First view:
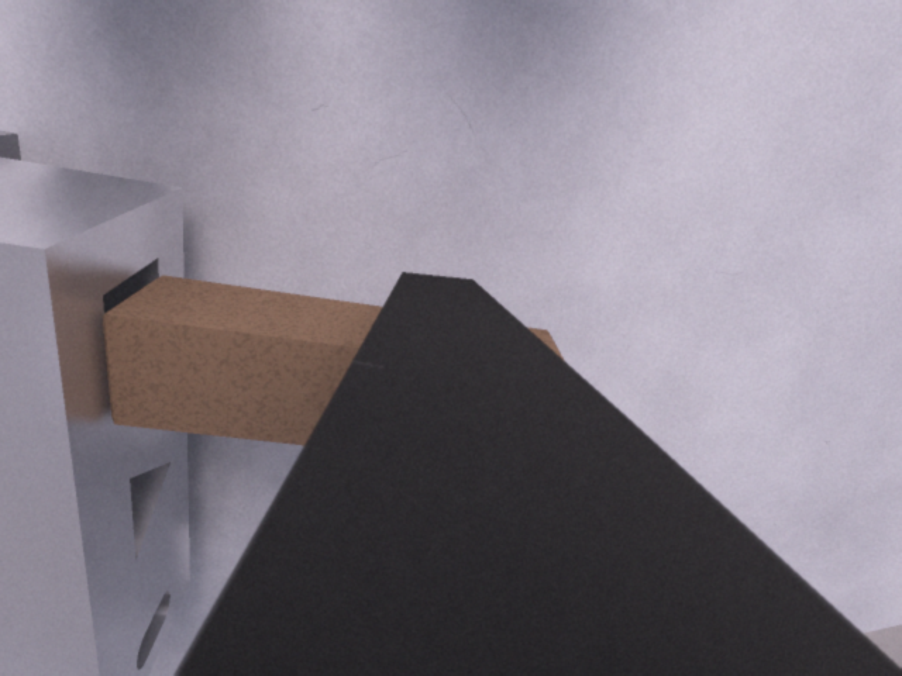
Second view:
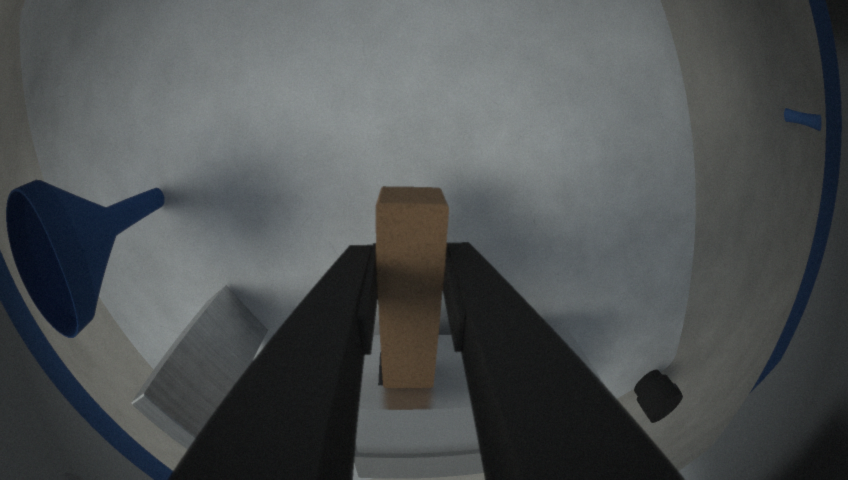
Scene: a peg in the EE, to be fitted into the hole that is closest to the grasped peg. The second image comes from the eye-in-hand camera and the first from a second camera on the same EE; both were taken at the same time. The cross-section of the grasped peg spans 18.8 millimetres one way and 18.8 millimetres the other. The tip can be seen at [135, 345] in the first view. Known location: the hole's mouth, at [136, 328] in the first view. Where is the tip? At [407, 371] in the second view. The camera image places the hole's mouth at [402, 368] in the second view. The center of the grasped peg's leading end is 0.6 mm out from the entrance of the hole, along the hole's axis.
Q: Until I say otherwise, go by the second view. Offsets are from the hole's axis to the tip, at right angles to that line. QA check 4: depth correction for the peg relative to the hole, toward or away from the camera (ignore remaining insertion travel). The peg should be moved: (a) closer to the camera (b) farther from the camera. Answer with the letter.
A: b
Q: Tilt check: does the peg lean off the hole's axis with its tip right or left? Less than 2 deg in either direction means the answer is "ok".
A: ok
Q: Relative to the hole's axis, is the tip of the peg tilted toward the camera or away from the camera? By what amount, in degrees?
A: 1 deg away
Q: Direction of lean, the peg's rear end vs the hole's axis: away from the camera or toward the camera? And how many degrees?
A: 1 deg toward
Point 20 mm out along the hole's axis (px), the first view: [259, 344]
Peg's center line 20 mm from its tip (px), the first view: [259, 360]
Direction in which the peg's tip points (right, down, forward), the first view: [-0.98, -0.14, -0.11]
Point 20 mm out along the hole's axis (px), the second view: [403, 331]
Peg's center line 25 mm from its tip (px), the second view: [408, 324]
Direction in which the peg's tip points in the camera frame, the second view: [-0.04, 0.91, 0.41]
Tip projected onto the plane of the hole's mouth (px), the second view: [407, 372]
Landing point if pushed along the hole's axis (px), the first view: [131, 344]
